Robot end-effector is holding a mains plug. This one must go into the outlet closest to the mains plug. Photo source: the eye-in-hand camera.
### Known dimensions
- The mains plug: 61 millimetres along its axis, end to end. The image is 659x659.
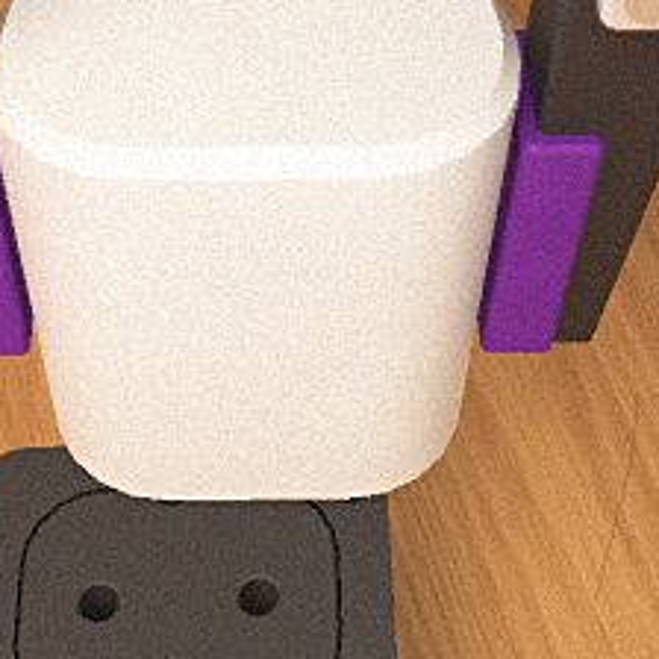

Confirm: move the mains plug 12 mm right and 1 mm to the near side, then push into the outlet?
Not yet. That move goes the wrong way. Tilt the mains plug's top 4 degrees left and 3 degrees to the near side, pivoting on its tip. Shift the mains plug 12 mm left and 1 mm to the near side. Then slide it straight in.

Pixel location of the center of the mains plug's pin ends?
(259, 489)

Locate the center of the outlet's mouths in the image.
(178, 598)

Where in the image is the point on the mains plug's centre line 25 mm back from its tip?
(257, 345)

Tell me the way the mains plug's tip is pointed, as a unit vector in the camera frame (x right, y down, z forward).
[0.00, 0.54, 0.84]

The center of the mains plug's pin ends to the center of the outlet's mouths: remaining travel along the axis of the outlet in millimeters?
20 mm

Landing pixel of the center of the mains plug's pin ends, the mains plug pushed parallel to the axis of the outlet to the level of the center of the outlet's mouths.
(271, 570)

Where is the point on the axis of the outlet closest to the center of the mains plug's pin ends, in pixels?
(155, 519)
